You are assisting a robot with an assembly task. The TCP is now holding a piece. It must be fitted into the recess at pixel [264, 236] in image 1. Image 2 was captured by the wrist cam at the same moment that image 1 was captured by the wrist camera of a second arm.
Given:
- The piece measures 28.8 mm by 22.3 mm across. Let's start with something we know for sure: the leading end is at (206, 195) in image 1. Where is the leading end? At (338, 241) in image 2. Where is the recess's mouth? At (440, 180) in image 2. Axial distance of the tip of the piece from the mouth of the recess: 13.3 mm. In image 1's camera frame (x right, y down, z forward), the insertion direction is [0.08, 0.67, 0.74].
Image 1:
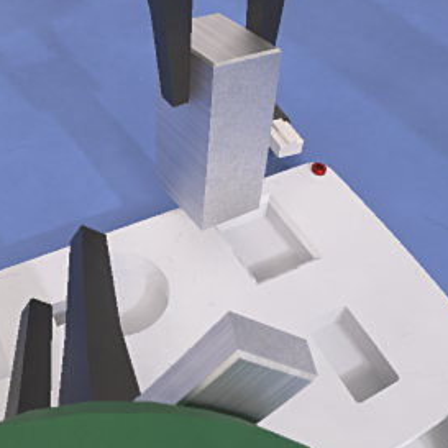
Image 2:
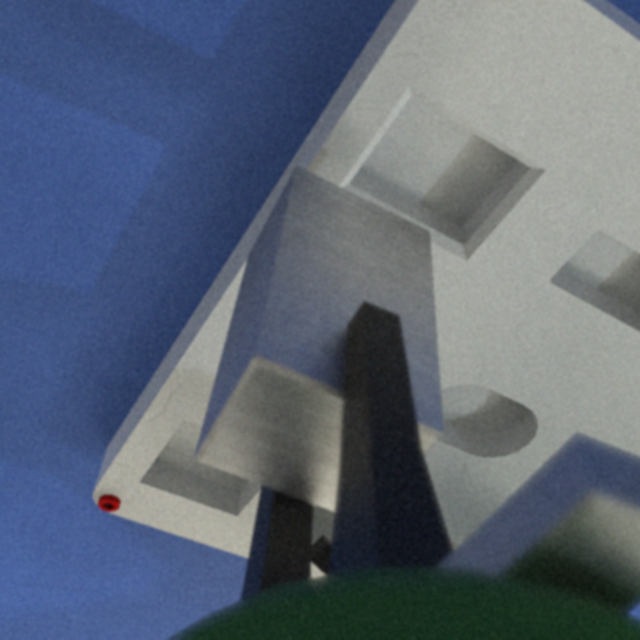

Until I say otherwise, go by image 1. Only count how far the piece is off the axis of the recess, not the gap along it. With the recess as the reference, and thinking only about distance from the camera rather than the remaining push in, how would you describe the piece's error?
Further from the camera than the target
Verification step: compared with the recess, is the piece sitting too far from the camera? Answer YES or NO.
YES
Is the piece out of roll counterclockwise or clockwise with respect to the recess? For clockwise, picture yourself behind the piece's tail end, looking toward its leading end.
counterclockwise
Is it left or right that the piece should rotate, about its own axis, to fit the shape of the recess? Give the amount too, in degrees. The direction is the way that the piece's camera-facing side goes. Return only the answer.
left, 4°
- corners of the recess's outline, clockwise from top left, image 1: (213, 218), (268, 197), (315, 254), (258, 279)
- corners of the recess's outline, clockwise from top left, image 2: (411, 100), (532, 172), (464, 250), (348, 188)
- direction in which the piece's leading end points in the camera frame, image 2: [0.01, -0.59, 0.81]
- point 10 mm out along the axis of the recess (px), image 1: (268, 215)
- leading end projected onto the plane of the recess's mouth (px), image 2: (340, 204)
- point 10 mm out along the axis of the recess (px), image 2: (443, 207)
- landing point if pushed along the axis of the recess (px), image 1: (203, 222)
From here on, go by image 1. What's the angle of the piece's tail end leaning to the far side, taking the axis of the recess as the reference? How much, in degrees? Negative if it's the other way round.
4
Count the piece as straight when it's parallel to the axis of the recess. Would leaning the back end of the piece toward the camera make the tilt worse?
No
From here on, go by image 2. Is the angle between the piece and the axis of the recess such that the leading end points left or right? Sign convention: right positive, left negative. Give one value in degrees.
1
